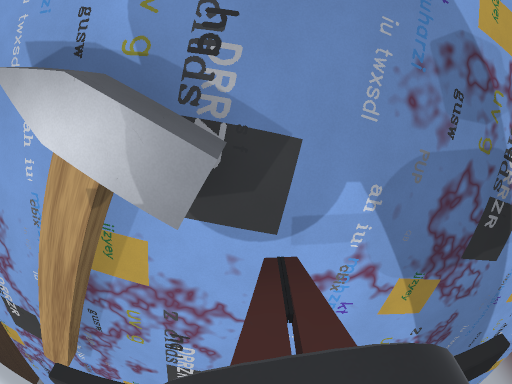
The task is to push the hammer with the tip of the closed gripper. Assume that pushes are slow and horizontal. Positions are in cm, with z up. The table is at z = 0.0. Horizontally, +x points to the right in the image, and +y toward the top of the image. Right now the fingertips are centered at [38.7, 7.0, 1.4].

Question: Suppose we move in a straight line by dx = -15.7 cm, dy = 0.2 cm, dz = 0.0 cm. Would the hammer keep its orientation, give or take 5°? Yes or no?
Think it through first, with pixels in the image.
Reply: The push goes from [280, 261] to [12, 238].
In the image, it goes mostly left.
The center of mass is at [94, 154].
The push's line passes below the center of mass.
Pushing left, below the center of mass, turns it clockwise.
Answer: No
